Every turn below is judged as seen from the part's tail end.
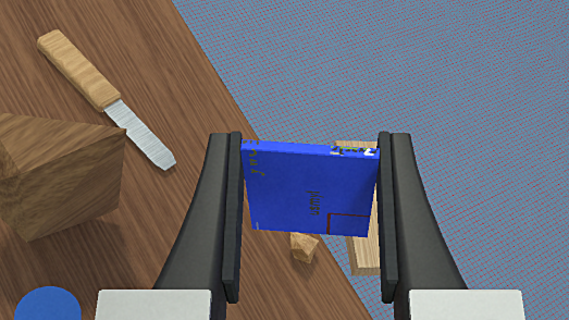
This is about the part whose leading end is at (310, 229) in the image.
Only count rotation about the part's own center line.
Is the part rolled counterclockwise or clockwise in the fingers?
Clockwise

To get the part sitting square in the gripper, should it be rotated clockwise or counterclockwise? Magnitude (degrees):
5° counterclockwise
